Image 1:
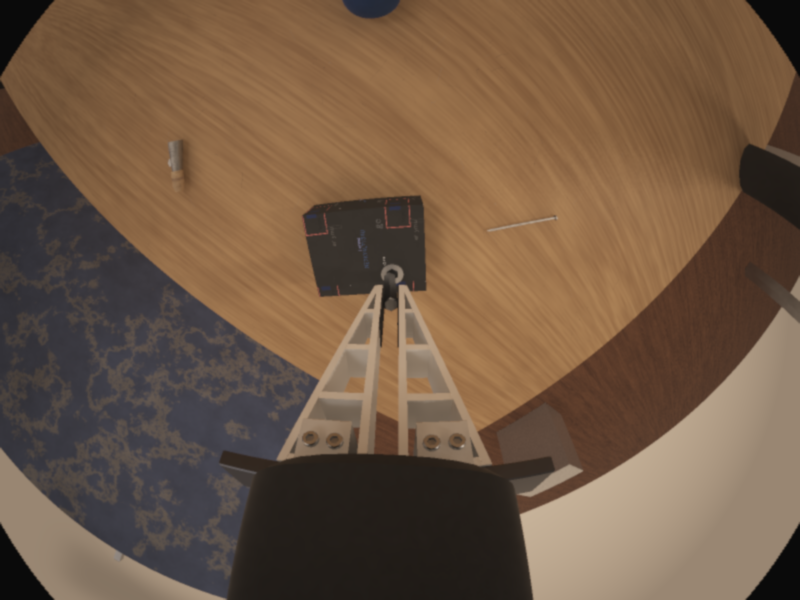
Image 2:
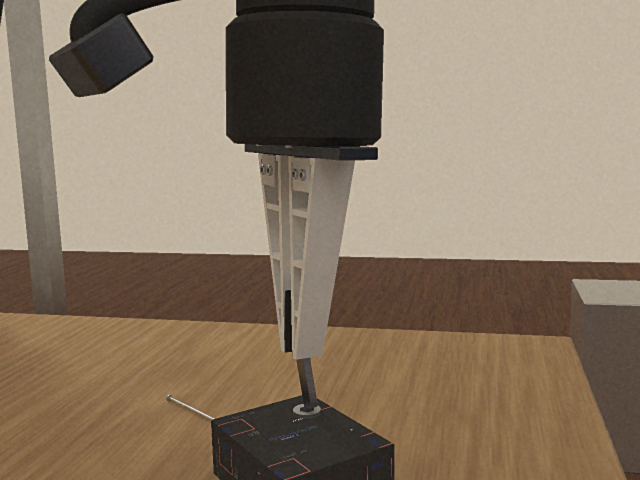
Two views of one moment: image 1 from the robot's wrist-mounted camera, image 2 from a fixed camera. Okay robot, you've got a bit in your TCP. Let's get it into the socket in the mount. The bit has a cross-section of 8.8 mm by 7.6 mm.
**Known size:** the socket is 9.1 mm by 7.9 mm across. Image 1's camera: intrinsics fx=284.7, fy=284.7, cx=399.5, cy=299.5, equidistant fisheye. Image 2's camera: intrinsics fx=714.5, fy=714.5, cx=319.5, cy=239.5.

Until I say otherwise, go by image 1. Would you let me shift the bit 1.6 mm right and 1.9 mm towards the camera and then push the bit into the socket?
No. Swing the bit's rear end 3° left and 7° away from the camera, pivoting on its leading end. Then make that move, and guide it straight in.
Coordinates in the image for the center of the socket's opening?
(392, 274)
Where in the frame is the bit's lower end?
(389, 278)
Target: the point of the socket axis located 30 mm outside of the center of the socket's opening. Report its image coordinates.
(390, 297)
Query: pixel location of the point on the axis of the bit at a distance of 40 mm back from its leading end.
(391, 303)
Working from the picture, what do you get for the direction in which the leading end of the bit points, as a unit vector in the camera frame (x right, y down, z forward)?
[-0.05, -0.43, 0.90]
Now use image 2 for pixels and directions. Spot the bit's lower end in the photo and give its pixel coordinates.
(311, 406)
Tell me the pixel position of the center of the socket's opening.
(306, 409)
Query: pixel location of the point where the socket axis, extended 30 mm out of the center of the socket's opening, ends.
(305, 357)
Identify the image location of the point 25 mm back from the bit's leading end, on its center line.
(304, 364)
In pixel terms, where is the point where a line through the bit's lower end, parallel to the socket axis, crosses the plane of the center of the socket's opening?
(311, 409)
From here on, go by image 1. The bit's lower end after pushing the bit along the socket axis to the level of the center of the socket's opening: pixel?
(389, 276)
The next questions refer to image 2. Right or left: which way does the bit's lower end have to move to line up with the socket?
left
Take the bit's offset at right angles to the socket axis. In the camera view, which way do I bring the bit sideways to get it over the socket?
To the left
